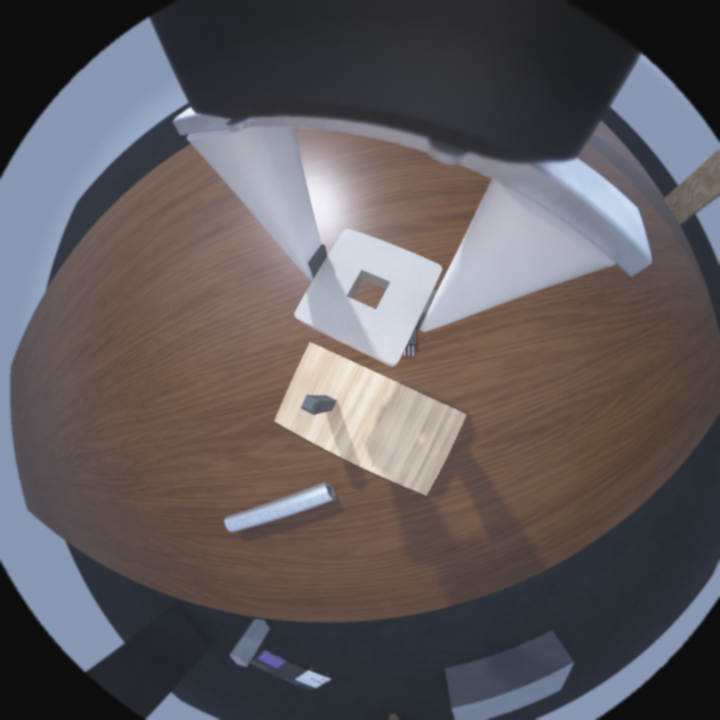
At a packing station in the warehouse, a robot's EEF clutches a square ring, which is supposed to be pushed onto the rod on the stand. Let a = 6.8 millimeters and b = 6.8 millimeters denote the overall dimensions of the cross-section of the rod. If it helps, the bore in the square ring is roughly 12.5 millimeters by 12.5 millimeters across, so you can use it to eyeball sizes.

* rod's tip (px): (308, 405)
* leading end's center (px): (370, 297)
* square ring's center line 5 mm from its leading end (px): (369, 293)
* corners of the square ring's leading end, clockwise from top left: (348, 239), (439, 276), (395, 368), (300, 322)
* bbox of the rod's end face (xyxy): [303, 399, 314, 410]
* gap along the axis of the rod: 9.5 mm
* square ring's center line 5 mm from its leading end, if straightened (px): (369, 292)
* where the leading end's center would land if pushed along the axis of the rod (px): (371, 305)
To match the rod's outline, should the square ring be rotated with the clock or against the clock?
against
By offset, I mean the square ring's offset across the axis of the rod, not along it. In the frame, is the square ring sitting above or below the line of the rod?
Above
